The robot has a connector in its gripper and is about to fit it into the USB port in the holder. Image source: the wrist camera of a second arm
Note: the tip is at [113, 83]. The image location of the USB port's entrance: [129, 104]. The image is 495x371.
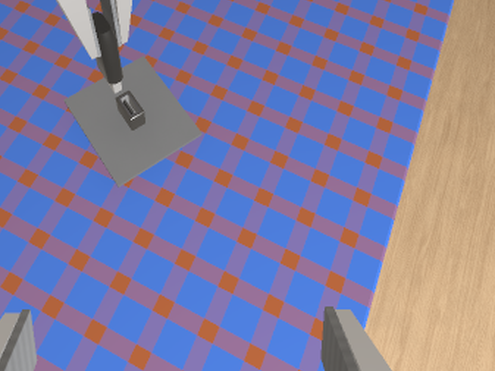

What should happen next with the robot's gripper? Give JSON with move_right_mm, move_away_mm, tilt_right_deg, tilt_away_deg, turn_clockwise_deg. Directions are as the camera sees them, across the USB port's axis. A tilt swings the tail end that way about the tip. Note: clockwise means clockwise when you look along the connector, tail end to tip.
{"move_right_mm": 6.6, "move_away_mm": 3.1, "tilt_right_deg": 0, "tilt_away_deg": 0, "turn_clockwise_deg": -2}
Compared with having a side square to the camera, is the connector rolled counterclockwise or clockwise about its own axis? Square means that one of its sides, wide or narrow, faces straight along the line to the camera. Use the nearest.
counterclockwise
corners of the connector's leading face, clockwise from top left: [103, 76], [111, 72], [122, 89], [114, 93]
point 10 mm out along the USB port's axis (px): [128, 96]
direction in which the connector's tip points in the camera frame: [-0.02, 0.49, 0.87]
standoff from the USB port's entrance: 3.37 cm
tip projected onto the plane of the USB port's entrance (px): [119, 111]
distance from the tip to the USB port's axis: 0.73 cm
